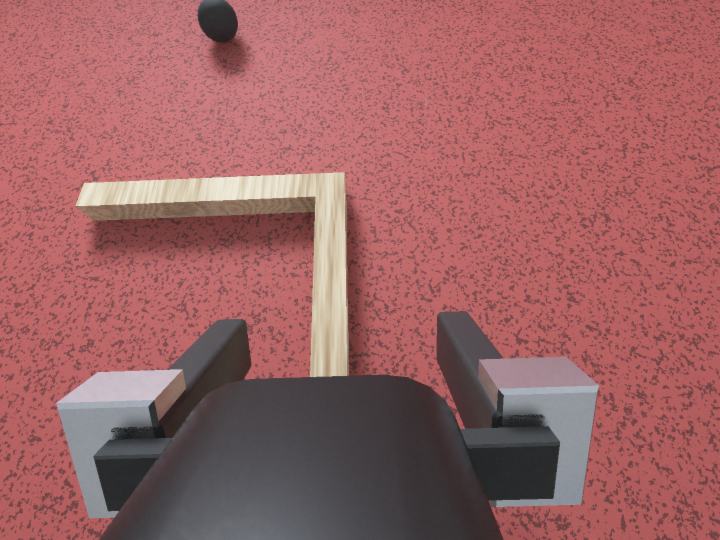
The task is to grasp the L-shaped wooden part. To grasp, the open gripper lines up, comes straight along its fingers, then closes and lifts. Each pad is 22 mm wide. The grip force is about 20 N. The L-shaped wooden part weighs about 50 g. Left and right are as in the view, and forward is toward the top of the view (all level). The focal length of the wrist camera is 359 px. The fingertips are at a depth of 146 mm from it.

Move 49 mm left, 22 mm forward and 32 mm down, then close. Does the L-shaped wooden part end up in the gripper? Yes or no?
No
